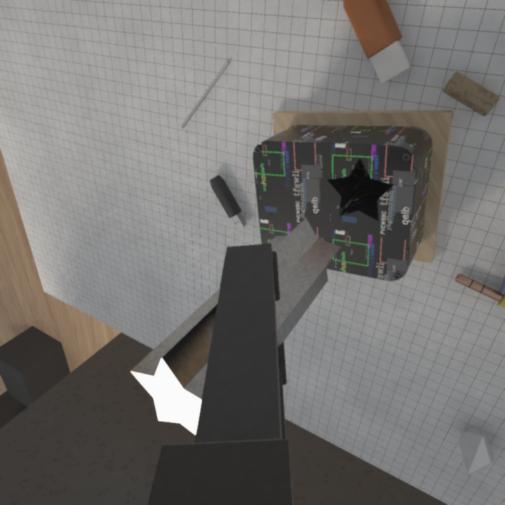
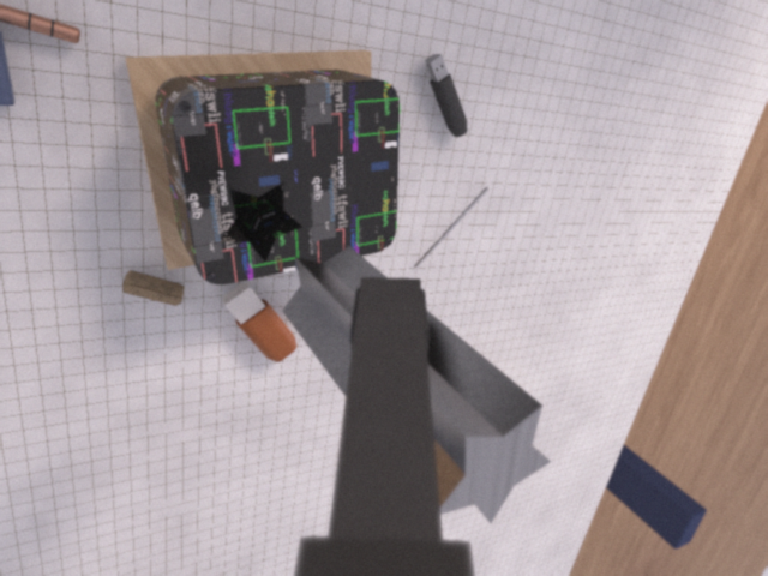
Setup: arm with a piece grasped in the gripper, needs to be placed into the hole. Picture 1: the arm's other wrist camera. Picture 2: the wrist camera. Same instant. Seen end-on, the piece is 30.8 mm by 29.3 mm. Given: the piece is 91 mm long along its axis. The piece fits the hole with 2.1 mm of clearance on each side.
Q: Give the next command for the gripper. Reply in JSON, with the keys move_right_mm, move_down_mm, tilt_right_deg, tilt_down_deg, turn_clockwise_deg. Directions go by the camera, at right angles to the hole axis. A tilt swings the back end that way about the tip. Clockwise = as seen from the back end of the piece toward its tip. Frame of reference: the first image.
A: {"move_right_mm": -0.1, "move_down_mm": -1.2, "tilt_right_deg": 0, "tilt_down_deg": -1, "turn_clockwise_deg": 0}
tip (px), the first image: (307, 251)
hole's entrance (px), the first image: (358, 192)
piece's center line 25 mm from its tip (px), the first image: (281, 280)
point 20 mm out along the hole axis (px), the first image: (347, 205)
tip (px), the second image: (324, 287)
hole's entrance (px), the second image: (261, 221)
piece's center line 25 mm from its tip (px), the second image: (357, 321)
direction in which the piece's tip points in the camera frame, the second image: [-0.47, -0.41, 0.78]
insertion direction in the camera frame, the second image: [-0.47, -0.42, 0.77]
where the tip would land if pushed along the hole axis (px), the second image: (260, 218)
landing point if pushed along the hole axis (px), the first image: (358, 194)
